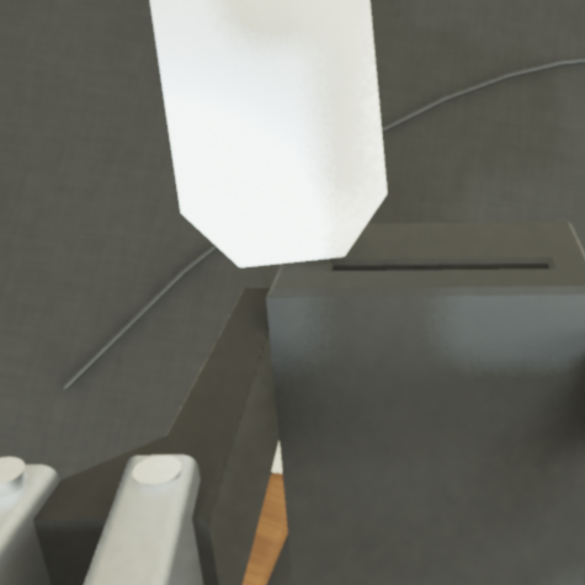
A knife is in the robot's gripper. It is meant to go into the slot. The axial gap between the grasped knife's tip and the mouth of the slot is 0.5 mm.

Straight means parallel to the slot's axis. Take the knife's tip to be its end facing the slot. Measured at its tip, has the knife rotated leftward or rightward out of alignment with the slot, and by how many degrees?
Rightward, 3°
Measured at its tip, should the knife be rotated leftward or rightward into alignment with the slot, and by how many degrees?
Leftward, 3°
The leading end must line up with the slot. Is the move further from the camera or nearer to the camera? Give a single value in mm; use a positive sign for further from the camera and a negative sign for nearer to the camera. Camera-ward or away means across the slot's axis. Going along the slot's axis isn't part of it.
-2
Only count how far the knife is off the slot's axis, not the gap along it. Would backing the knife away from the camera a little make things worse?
Yes
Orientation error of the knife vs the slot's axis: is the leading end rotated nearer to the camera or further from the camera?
Nearer
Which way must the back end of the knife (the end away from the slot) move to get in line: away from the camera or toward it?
Toward it
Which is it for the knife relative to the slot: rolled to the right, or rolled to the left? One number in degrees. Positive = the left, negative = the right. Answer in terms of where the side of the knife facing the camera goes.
-10
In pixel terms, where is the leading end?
(292, 261)
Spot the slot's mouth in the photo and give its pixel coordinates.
(440, 264)
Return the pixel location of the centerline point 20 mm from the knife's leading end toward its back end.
(274, 111)
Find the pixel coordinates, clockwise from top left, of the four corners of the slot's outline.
(332, 261), (547, 258), (550, 267), (330, 269)
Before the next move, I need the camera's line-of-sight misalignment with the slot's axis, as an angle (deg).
71
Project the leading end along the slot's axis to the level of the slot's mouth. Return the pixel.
(292, 264)
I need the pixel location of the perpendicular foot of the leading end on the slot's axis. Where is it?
(440, 260)
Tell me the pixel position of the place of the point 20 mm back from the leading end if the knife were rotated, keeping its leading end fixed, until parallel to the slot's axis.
(280, 113)
